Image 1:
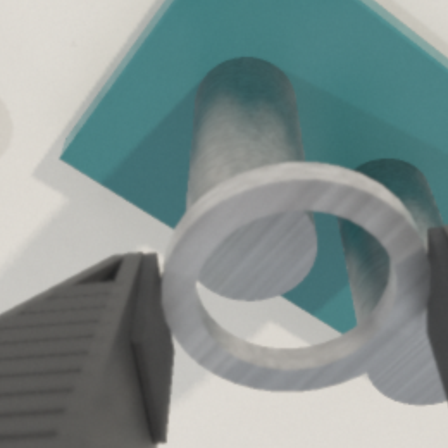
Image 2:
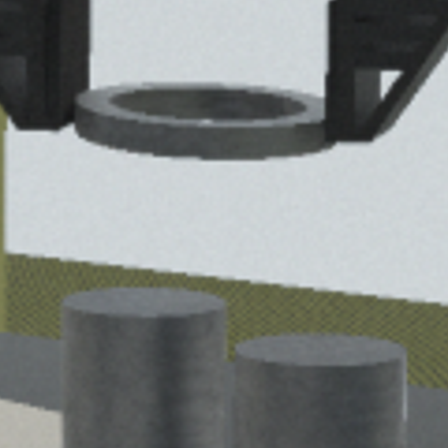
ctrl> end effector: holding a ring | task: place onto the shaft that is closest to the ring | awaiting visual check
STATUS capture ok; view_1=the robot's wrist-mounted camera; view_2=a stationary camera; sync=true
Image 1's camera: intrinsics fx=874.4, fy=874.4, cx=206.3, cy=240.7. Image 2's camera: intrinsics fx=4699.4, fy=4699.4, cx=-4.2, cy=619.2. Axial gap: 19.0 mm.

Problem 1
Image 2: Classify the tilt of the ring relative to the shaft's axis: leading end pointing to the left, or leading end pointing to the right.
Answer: left

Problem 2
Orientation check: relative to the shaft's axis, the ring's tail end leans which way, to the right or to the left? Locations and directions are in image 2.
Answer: right

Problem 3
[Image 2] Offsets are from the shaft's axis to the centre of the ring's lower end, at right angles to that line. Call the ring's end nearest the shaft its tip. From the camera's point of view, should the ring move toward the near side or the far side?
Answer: Toward the near side.

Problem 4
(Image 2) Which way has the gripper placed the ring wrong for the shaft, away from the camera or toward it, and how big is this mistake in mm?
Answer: Away from the camera, 6.8 mm.

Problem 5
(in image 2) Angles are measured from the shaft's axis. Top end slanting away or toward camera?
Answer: toward

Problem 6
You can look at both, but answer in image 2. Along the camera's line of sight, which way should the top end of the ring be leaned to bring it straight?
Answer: Away from the camera
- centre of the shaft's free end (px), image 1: (250, 247)
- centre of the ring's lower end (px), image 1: (292, 274)
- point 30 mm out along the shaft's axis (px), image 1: (254, 389)
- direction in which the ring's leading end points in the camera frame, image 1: [-0.01, -0.57, 0.82]
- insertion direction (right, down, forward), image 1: [0.02, -0.55, 0.83]
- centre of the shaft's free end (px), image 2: (144, 301)
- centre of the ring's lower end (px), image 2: (206, 136)
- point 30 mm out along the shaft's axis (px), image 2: (147, 52)
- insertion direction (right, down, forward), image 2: [0.00, 0.97, 0.24]
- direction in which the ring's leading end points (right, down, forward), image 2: [-0.03, 0.96, 0.27]
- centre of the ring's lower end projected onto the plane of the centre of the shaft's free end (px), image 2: (204, 292)
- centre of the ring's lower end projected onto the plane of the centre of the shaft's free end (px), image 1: (284, 196)

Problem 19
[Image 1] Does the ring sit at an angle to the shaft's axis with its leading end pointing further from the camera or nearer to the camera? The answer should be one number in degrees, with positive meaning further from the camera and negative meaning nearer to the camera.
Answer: -1
